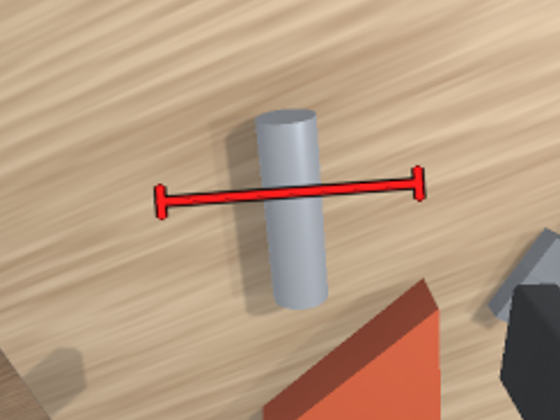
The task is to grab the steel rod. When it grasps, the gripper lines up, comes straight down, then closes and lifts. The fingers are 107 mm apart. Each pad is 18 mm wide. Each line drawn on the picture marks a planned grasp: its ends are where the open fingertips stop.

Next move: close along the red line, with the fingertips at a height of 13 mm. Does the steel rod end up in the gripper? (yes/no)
yes
